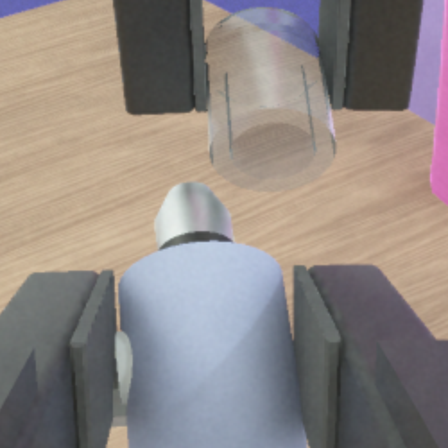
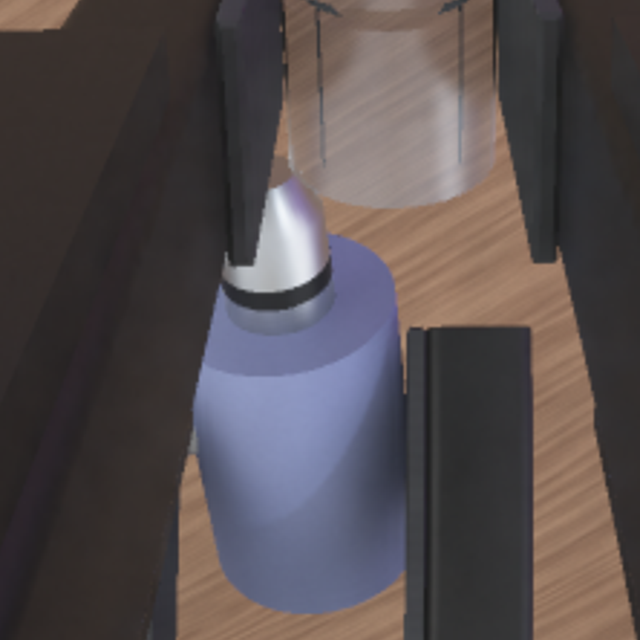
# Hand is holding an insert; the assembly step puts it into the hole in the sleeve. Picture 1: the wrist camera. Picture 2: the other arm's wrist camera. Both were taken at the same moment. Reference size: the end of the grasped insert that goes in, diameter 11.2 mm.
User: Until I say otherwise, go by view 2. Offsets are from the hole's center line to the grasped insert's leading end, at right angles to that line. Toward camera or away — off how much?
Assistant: 5.0 mm away from the camera.
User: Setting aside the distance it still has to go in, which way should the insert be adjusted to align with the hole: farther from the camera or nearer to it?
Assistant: Nearer
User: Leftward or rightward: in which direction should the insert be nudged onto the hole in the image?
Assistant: Rightward
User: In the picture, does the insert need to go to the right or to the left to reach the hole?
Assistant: It needs to go to the right.
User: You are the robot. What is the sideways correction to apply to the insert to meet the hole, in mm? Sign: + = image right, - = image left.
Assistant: +12.4 mm
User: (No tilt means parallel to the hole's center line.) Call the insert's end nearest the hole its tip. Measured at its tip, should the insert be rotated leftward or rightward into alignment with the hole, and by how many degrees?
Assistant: Rightward, 5°
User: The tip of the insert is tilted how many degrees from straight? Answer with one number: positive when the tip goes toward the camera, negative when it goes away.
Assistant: +4°
